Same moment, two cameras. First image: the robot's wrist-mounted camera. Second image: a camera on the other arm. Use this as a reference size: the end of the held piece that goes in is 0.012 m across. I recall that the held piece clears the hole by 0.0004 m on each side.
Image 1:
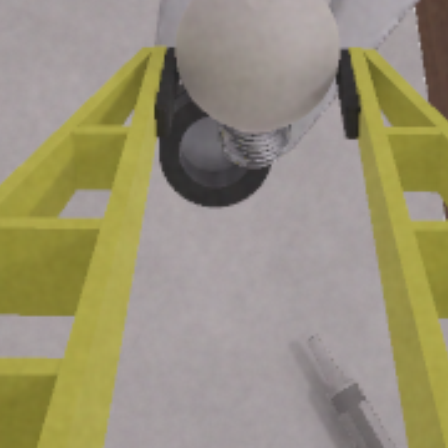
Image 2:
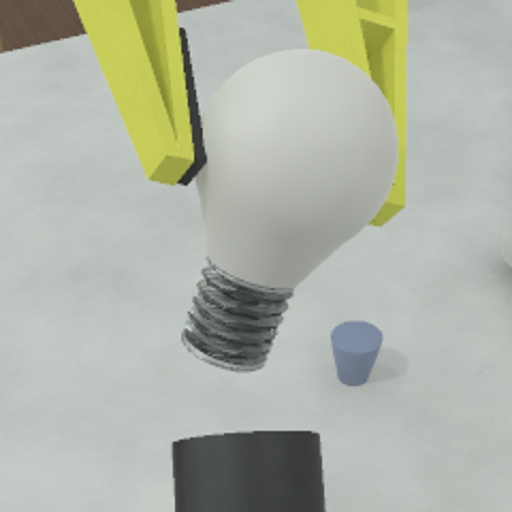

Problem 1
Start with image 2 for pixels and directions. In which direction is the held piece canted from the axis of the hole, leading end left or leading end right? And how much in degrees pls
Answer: 22 deg left
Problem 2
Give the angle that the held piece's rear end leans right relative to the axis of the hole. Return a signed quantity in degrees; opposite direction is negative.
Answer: 22
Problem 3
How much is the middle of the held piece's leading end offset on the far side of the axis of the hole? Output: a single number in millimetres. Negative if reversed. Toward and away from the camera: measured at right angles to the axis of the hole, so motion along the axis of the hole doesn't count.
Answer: -7.1
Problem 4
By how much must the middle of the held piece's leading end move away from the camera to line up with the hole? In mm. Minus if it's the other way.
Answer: 7.1
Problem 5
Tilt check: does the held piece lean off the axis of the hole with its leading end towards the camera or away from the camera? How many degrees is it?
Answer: 35 deg away
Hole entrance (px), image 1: [216, 151]
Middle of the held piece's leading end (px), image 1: [253, 137]
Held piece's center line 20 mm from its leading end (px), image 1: [256, 72]
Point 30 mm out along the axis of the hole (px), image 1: [223, 196]
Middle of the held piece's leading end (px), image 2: [222, 351]
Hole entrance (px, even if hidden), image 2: [244, 439]
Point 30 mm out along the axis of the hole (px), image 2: [230, 226]
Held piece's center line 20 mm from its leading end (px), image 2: [275, 206]
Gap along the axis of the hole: 11.1 mm
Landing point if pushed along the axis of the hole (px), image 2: [227, 435]
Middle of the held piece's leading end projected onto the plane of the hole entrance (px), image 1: [249, 124]
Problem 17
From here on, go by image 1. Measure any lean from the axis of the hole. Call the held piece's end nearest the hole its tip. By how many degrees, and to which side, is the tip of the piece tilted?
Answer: 2° to the right
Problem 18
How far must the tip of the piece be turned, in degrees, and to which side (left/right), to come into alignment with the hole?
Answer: 2 degrees, left
